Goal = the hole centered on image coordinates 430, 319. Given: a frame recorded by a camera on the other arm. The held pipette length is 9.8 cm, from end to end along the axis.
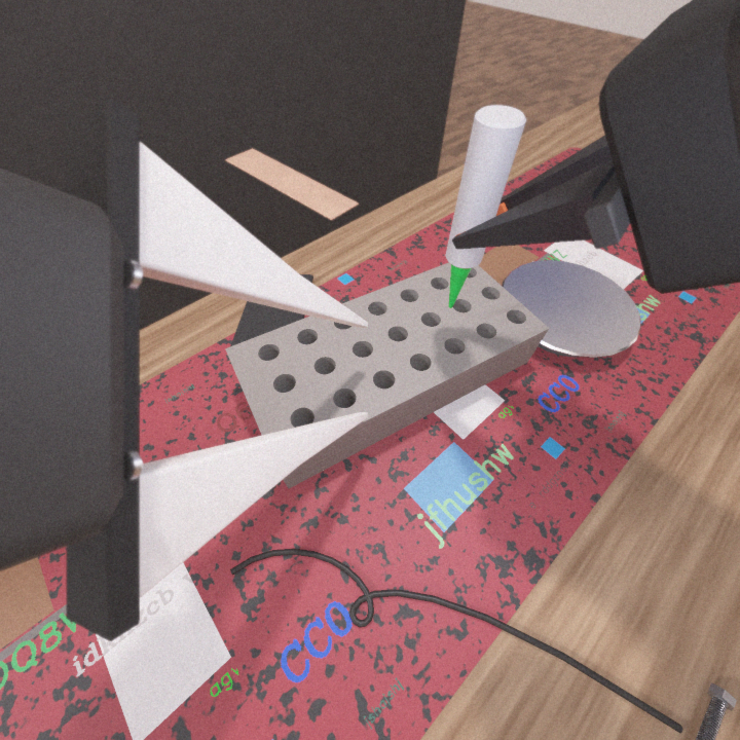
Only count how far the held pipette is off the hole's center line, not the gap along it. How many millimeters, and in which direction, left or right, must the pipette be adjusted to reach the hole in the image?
9.8 mm, left

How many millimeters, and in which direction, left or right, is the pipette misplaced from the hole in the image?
9.8 mm, right

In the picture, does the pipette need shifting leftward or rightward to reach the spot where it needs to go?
It needs shifting leftward.

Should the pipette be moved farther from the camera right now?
Yes

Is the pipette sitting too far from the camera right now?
No

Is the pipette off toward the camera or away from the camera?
toward the camera
